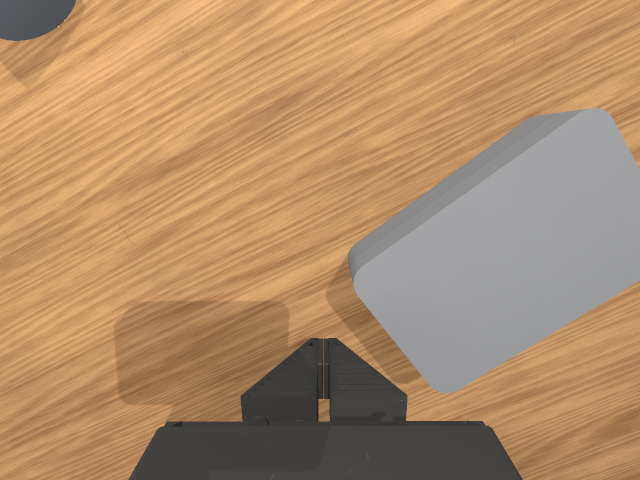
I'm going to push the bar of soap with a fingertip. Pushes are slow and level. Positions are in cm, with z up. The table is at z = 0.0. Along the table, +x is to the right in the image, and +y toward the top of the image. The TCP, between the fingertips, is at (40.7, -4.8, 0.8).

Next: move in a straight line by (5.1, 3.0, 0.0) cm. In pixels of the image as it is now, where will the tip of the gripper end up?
(454, 288)

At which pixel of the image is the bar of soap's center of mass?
(492, 254)

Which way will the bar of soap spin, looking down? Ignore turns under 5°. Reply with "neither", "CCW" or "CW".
CCW

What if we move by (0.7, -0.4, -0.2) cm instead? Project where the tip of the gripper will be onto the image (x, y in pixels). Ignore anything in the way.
(339, 359)

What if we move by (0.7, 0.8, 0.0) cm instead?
(341, 336)

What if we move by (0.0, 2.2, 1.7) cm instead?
(324, 327)

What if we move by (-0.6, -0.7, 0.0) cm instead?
(308, 368)
